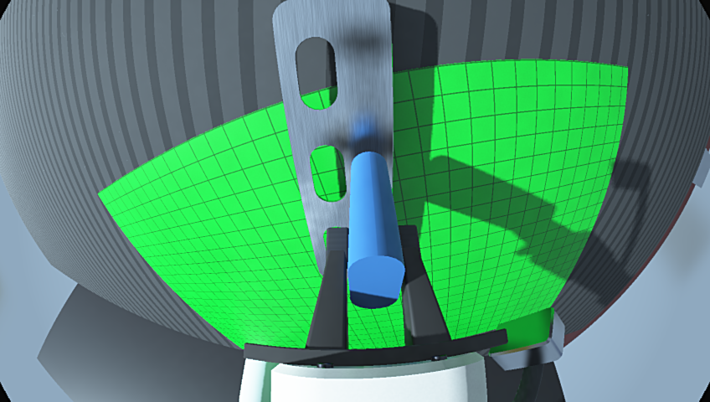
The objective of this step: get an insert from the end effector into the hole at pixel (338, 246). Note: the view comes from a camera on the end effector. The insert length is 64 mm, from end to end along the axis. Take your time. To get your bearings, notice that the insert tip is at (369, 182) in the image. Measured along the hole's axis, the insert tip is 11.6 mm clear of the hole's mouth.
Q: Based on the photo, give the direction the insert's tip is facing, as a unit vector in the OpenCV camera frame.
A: [0.01, -0.64, 0.77]
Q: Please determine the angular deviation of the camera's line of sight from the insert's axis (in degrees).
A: 35.6°
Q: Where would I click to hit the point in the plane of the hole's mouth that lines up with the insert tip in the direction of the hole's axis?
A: (368, 171)
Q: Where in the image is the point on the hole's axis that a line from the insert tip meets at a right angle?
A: (337, 258)
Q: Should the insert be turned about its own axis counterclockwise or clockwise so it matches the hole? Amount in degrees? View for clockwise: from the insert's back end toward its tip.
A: Counterclockwise, 2.1°
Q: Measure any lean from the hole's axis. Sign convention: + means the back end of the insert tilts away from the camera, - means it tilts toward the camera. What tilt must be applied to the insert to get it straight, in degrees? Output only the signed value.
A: -4.7
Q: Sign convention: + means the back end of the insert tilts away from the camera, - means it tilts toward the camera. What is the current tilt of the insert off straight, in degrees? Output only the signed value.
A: +4.7
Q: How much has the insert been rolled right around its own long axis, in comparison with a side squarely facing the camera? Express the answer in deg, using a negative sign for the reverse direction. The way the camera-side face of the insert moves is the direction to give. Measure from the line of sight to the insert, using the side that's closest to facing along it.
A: 3.7
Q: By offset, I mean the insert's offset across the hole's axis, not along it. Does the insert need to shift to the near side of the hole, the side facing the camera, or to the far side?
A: far
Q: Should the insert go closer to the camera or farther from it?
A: Farther
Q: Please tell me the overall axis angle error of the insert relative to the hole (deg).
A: 5.0°
